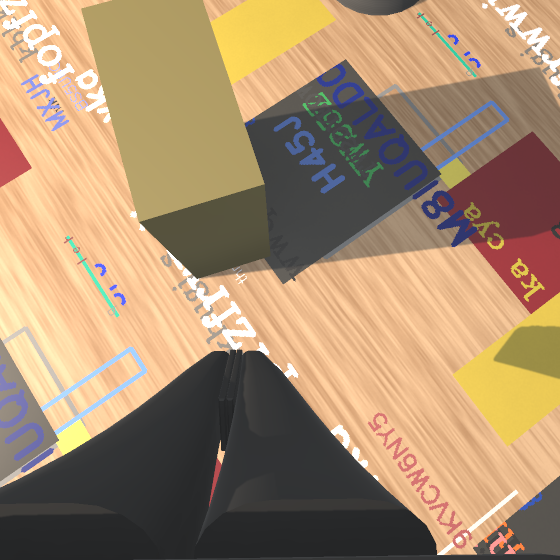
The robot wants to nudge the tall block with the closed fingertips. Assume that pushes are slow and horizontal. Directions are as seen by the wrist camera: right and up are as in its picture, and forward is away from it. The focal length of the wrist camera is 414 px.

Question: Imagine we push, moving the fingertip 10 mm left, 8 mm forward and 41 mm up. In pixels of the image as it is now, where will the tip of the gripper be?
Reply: (200, 203)

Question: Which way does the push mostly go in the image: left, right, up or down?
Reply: up

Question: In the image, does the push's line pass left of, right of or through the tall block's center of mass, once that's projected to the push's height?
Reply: Through it

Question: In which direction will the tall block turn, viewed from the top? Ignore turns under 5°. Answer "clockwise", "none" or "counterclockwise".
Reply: none

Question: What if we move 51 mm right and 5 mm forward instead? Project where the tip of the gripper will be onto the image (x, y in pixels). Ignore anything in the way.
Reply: (443, 367)

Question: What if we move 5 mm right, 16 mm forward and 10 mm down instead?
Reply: (261, 396)

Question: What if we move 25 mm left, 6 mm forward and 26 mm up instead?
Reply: (139, 264)

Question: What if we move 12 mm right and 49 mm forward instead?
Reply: (284, 341)

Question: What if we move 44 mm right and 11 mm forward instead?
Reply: (408, 362)
